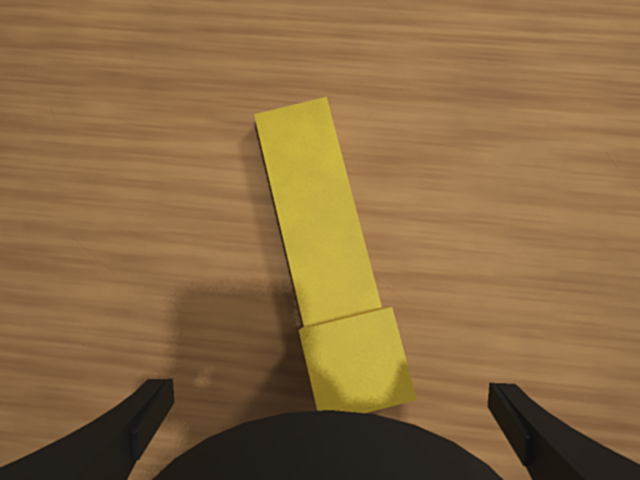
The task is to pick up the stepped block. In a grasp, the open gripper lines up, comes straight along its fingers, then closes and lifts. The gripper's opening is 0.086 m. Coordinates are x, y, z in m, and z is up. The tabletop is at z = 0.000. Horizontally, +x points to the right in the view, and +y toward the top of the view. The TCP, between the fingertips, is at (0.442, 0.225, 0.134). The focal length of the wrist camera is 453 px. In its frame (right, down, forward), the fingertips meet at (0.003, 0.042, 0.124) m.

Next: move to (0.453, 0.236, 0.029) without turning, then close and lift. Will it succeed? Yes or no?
Yes
